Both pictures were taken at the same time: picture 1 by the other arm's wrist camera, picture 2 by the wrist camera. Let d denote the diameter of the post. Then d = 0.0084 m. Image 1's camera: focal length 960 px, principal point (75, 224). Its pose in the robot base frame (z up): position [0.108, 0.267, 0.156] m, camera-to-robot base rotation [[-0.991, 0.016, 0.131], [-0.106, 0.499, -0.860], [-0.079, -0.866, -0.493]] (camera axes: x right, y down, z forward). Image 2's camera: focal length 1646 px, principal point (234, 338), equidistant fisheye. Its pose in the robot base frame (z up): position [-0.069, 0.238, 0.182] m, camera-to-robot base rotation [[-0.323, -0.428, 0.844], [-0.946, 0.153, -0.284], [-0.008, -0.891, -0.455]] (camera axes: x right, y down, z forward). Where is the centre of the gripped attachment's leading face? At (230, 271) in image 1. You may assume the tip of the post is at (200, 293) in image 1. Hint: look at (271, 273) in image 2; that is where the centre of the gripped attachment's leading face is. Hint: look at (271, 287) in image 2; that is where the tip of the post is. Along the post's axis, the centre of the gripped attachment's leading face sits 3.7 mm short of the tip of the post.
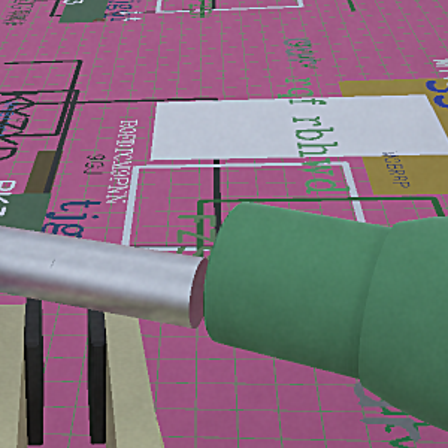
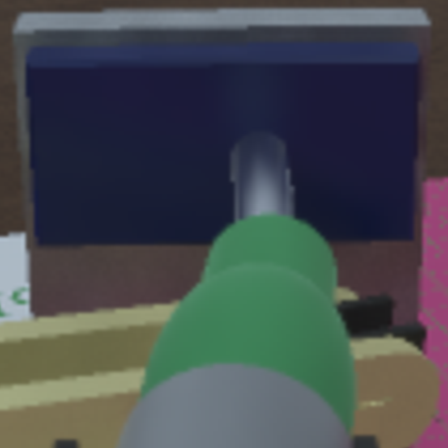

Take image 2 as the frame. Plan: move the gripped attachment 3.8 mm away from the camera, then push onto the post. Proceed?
No. Swing the gripped attachment's tail end 6.3° right, pivoting on its leading end. Then make that move, and push it straight on.
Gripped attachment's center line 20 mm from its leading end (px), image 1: (413, 311)
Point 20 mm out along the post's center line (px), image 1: (377, 323)
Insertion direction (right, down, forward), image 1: [-0.91, -0.14, 0.39]
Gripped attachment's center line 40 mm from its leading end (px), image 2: (242, 431)
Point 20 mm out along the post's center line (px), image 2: (278, 360)
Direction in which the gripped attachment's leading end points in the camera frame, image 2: [0.09, -0.44, 0.89]
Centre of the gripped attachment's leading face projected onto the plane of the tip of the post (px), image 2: (270, 260)
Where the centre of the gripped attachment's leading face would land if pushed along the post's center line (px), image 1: (199, 266)
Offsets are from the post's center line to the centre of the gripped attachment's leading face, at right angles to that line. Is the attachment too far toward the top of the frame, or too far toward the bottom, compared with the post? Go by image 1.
Too far toward the top
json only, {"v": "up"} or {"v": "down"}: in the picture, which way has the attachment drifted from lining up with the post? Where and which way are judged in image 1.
{"v": "up"}
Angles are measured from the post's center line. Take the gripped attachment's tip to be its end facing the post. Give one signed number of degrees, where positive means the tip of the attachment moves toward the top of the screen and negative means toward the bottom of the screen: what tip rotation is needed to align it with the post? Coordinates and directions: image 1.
-3.1
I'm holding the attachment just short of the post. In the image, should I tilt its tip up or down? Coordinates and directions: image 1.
Down
